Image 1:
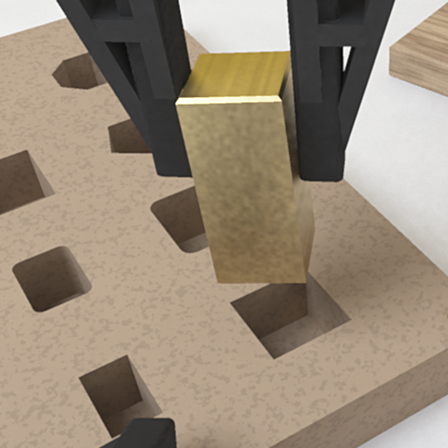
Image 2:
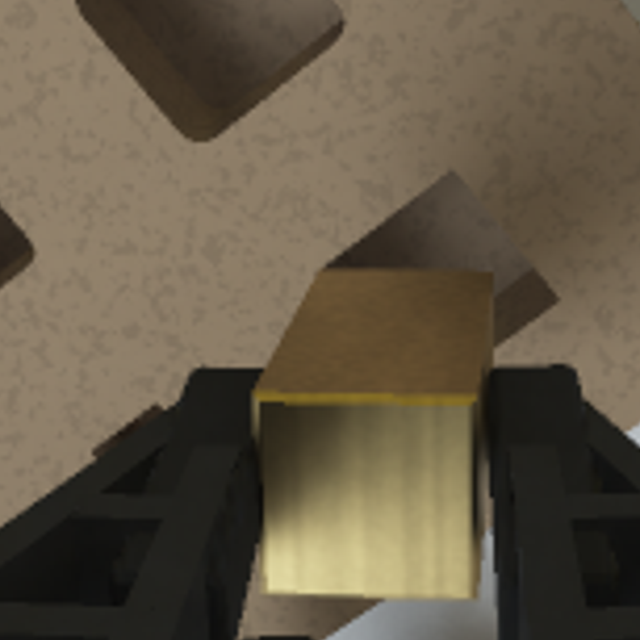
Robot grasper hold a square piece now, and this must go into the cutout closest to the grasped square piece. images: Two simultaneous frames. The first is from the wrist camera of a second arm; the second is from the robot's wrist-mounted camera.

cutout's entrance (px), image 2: (438, 287)
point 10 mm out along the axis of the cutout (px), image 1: (286, 276)
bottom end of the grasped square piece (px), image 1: (268, 257)
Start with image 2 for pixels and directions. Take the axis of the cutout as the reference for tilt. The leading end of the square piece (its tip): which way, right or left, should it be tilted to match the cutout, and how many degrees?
Left, 3.5°
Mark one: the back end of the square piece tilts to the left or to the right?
left
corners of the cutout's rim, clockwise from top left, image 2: (315, 273), (453, 168), (560, 300), (424, 399)
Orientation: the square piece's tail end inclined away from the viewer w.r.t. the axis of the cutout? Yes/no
no
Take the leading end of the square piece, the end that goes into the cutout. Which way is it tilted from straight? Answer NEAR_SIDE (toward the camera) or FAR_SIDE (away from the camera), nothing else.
FAR_SIDE
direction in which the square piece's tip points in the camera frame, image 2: [0.08, -0.16, 0.98]
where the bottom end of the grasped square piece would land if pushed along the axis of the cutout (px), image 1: (275, 313)
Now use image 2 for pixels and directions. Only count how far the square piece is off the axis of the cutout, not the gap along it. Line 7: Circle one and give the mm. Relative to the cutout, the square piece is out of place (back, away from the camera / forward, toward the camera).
Back, away from the camera, 1.0 mm
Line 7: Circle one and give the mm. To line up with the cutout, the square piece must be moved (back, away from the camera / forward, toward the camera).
Forward, toward the camera, 1.0 mm
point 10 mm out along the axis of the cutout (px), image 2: (438, 321)
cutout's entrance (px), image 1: (289, 311)
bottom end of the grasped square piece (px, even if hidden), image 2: (407, 352)
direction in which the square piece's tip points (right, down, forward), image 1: [0.07, 0.74, 0.67]
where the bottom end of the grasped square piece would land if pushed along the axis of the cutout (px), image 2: (410, 295)
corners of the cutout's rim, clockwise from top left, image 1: (229, 302), (304, 267), (351, 319), (273, 359)
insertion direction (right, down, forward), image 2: [0.02, -0.24, 0.97]
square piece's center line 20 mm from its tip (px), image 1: (252, 166)
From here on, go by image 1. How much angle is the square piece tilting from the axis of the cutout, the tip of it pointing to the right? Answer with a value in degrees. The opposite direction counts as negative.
+2.3
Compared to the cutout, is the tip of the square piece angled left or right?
Right.
